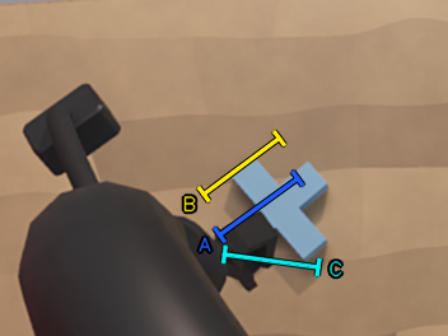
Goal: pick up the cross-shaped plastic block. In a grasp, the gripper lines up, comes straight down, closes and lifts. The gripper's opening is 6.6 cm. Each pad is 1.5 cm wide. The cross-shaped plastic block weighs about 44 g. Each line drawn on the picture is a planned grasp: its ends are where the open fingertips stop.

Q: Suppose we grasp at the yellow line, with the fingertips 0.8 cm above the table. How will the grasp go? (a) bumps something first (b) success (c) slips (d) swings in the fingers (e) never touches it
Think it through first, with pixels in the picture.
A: Open fingertips: [203, 194] and [279, 138]
Way in: clear.
The fingers overlap it by 1.0 cm from their tips.
Width at the pads: 2.0 cm
Once gripped, the pads press on it head-on.
Weight: about 44 g
Center of mass: [279, 208], 3.8 cm horizontally from the middle of where it's gripped
The pads can hold that.
Answer: b
